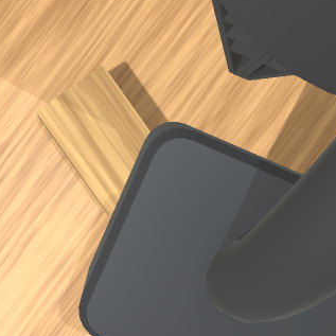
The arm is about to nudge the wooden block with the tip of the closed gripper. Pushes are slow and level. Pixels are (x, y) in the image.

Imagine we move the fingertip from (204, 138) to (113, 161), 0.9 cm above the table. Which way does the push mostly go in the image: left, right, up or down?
left

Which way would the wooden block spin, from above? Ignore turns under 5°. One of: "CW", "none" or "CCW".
CW
